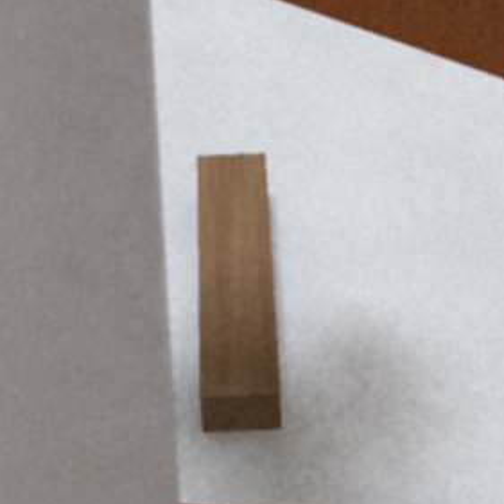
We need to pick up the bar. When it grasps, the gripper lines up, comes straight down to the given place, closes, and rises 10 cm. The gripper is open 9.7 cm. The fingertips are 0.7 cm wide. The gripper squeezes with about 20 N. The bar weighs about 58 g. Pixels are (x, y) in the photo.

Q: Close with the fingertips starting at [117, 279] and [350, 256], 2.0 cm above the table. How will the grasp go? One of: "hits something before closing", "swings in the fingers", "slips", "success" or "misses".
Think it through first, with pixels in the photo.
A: Way in: clear.
The fingers overlap it by 0.4 cm from their tips.
Width at the pads: 3.0 cm
Once gripped, the pads press on it about 5° from head-on.
Weight: about 58 g
Center of mass: [236, 283], 0.2 cm horizontally from the middle of where it's gripped
The pads can hold that.
Answer: success
